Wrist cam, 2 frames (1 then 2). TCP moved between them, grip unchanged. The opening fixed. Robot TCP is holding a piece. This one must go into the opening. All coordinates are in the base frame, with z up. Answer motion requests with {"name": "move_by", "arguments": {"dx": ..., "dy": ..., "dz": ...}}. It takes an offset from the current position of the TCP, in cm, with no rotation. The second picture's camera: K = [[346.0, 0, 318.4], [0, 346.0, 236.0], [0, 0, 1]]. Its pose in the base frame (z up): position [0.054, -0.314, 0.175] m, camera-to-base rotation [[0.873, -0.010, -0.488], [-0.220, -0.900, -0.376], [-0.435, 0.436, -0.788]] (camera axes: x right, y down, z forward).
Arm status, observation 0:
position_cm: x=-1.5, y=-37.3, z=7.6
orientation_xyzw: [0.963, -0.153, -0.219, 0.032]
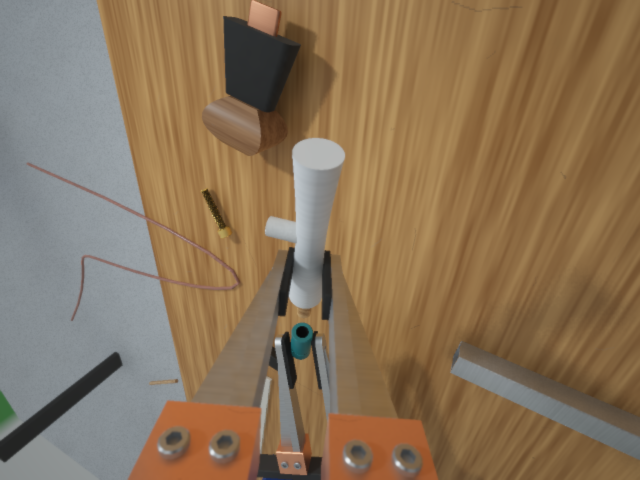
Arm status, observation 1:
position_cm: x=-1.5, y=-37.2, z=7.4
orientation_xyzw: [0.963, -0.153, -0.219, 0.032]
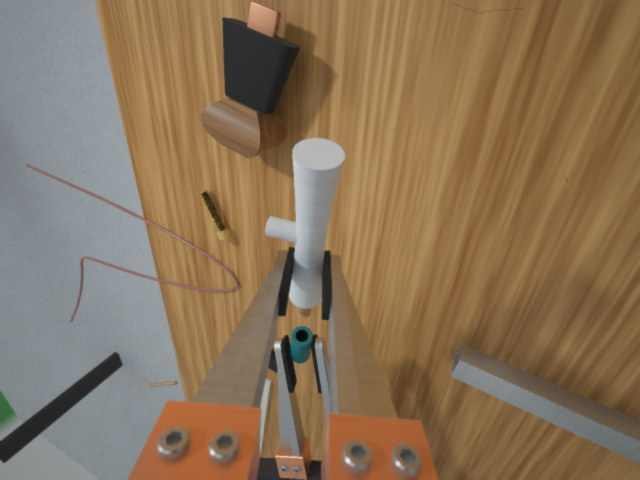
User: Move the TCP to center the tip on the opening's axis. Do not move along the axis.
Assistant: {"name": "move_by", "arguments": {"dx": 0.0, "dy": 0.1, "dz": -0.2}}
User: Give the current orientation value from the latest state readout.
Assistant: [0.963, -0.153, -0.219, 0.032]
